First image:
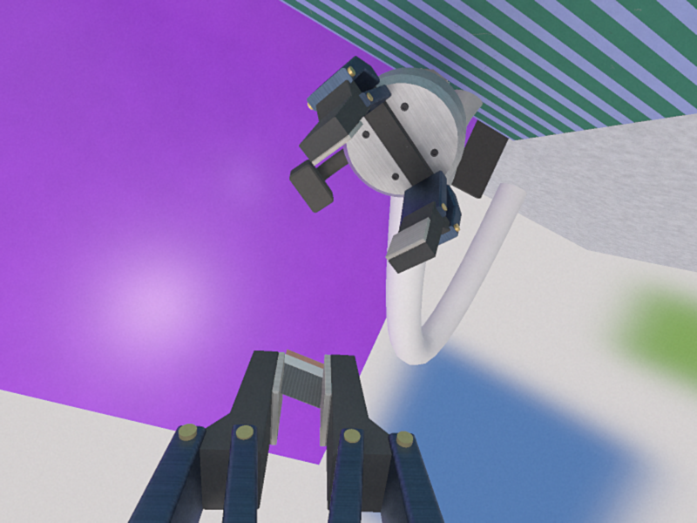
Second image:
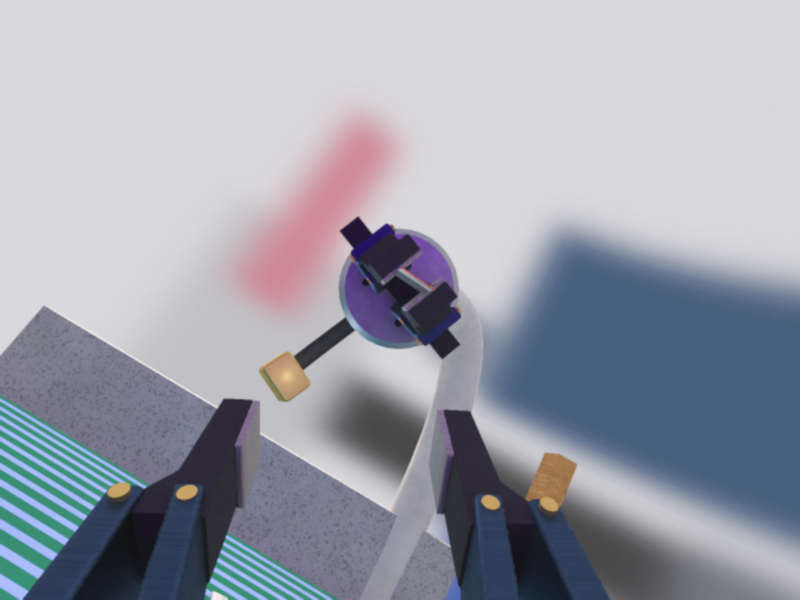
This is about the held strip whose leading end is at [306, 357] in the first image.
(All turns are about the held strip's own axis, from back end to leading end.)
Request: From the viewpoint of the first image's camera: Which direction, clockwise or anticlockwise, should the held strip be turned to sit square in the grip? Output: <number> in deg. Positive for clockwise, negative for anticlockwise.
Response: -19
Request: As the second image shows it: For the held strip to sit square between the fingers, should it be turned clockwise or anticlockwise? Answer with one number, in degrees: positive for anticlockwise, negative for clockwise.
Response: -19
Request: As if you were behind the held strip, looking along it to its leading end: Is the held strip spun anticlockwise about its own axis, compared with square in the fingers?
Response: No
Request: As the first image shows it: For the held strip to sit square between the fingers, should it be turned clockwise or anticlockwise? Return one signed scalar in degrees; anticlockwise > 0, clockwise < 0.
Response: 19
